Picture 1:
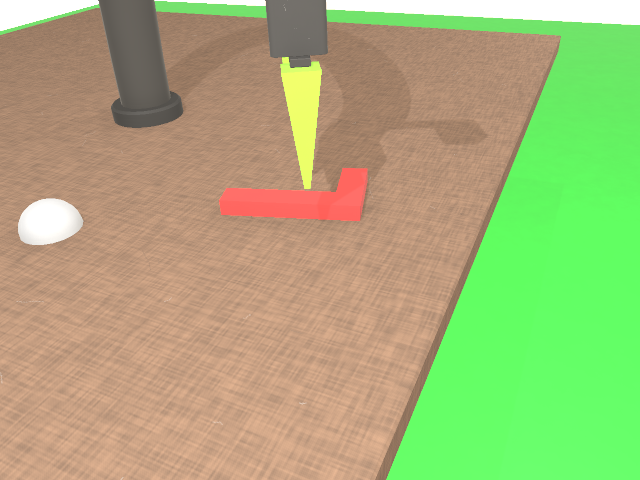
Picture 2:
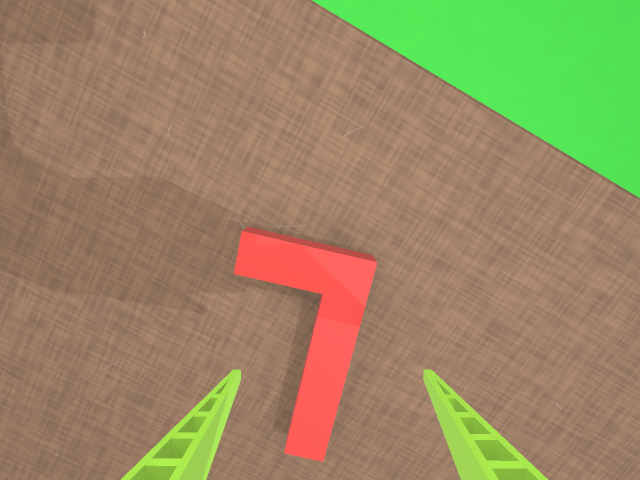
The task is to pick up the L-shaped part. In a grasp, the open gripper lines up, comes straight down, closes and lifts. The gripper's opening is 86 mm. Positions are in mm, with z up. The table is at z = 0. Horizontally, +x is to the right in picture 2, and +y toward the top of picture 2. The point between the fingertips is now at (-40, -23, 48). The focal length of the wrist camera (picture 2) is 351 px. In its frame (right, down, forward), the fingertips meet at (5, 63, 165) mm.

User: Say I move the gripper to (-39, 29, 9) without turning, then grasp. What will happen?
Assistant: A finger hits the L-shaped part on the way in.
